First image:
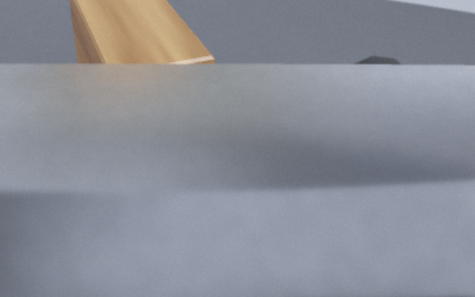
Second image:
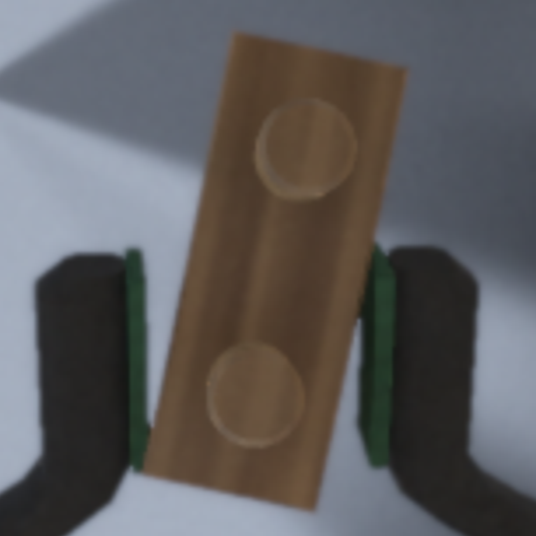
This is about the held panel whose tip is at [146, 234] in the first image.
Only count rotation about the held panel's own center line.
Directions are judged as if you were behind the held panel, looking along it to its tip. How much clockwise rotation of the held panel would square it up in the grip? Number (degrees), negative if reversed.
13
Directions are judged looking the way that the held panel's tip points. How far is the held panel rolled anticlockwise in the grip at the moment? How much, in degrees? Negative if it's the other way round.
13
